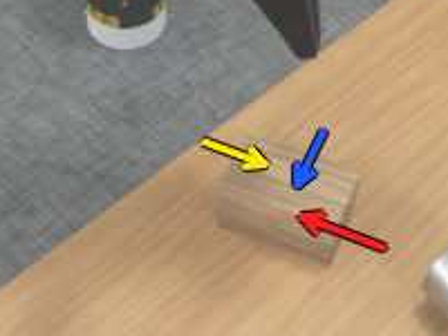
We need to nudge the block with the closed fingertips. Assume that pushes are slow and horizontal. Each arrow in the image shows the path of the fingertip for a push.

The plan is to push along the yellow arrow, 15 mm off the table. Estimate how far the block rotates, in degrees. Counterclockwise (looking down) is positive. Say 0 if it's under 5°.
-8
